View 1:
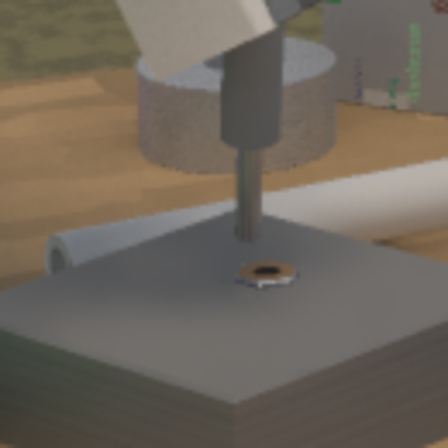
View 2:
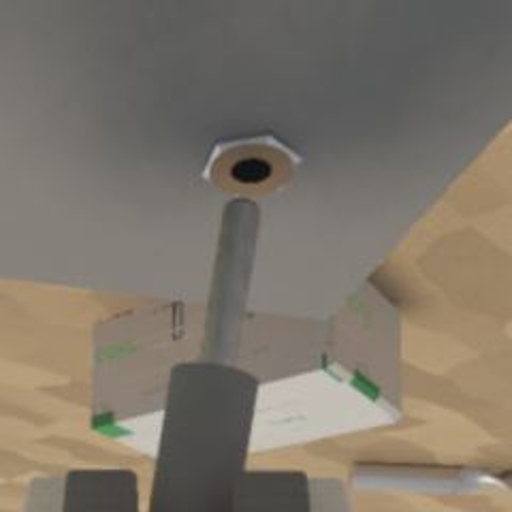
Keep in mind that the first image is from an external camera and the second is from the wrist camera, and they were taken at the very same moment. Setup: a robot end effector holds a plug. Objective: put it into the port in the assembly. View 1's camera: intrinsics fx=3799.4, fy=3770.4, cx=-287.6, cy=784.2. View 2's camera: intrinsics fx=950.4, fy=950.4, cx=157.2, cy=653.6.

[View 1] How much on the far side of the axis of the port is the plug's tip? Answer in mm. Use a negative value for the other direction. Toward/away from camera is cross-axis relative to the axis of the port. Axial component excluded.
0
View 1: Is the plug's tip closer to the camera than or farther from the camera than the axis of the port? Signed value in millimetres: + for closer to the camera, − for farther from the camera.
0
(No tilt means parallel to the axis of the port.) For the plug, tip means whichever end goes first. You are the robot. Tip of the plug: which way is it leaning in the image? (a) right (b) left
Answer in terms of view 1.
b
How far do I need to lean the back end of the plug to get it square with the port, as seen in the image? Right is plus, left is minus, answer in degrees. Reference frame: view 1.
-2°
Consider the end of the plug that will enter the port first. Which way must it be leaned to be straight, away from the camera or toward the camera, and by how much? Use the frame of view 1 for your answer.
Toward the camera, 11°
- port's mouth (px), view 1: (266, 271)
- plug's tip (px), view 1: (247, 237)
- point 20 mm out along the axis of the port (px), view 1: (265, 149)
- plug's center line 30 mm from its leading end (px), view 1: (252, 65)
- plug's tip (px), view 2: (243, 204)
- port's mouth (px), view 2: (251, 170)
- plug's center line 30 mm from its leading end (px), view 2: (196, 491)
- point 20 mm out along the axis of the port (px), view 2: (251, 350)
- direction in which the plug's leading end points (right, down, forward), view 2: [0.16, -0.99, -0.02]
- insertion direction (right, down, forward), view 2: [0.01, -0.99, 0.11]
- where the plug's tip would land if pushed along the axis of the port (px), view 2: (243, 154)
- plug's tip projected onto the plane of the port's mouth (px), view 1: (248, 271)
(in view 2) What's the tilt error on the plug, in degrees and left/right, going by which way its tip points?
9° right
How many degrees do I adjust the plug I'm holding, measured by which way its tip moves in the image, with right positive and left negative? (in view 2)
-9°
